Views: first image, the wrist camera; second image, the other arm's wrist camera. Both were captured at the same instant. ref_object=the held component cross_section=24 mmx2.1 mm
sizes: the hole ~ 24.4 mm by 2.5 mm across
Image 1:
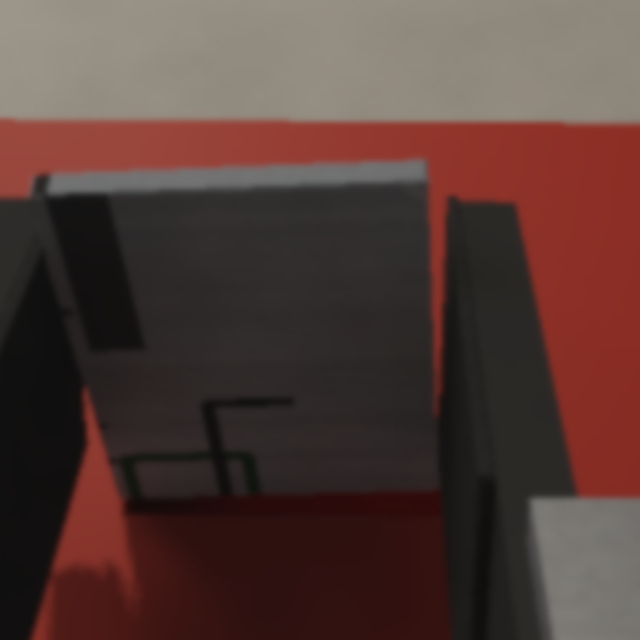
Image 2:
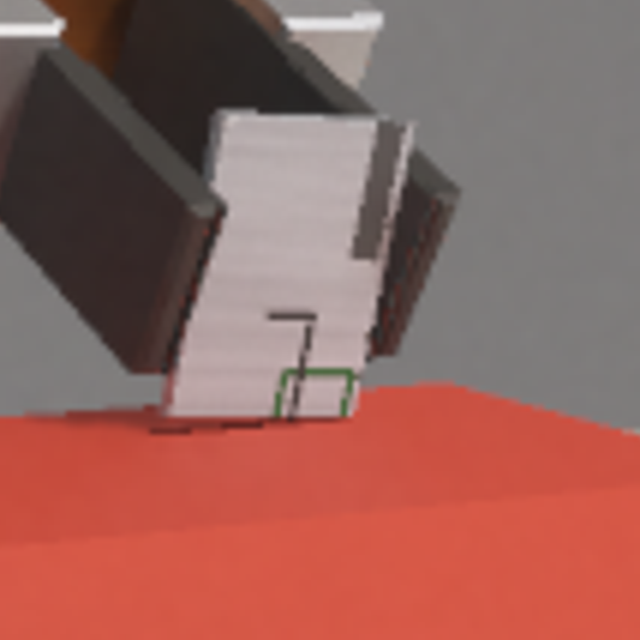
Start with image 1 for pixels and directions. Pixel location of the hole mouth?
(289, 497)
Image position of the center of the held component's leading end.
(279, 483)
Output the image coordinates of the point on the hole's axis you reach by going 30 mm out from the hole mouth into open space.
(274, 252)
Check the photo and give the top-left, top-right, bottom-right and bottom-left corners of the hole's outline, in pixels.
(129, 482), (450, 483), (452, 513), (125, 512)
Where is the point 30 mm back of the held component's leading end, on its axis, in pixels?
(231, 200)
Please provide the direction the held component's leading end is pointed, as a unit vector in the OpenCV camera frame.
[0.05, 0.72, 0.69]
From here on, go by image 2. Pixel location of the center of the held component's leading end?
(256, 416)
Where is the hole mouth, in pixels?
(246, 425)
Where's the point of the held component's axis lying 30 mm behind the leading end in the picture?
(312, 136)
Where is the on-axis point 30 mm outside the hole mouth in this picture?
(271, 142)
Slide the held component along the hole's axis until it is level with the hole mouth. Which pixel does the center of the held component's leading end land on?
(255, 426)
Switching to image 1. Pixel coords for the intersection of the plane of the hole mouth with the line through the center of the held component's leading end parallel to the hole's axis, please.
(279, 489)
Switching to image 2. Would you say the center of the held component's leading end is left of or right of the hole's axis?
Right
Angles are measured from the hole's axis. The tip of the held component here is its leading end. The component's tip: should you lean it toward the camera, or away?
toward
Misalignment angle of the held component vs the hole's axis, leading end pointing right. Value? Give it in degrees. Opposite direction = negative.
-6
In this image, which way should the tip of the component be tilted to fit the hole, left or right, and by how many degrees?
Right, 6 degrees
